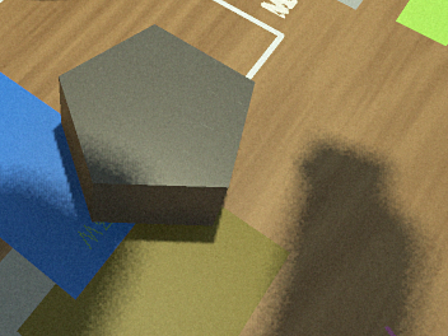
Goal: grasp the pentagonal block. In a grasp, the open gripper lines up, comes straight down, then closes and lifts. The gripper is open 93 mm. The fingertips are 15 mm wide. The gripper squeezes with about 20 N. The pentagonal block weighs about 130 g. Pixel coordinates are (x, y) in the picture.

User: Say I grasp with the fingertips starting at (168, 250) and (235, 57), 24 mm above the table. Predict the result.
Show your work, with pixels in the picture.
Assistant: Way in: clear.
The fingers overlap it by 12 mm from their tips.
Width at the pads: 61 mm
Once gripped, the pads press on it about 20° from head-on.
Weight: about 130 g
Center of mass: (153, 129), 22 mm horizontally from the middle of where it's gripped
The pads can hold that.
Answer: It's held firmly, and lifts cleanly.
